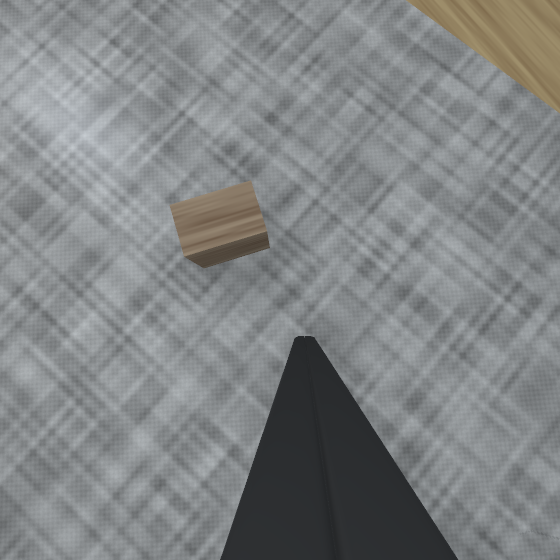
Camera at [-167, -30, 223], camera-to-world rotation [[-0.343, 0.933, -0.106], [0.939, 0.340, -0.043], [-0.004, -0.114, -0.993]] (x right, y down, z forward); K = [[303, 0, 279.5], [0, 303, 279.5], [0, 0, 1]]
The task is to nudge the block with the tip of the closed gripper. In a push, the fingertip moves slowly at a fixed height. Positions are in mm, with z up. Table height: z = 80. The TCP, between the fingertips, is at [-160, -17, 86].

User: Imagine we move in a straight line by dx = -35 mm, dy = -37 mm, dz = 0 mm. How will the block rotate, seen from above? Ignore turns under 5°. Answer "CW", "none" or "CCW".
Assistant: CCW

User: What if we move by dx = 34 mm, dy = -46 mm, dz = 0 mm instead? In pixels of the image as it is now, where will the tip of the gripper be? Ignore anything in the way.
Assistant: [180, 375]

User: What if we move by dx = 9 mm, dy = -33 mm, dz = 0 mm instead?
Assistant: [228, 334]

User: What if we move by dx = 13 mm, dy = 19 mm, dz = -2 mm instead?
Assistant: [334, 381]
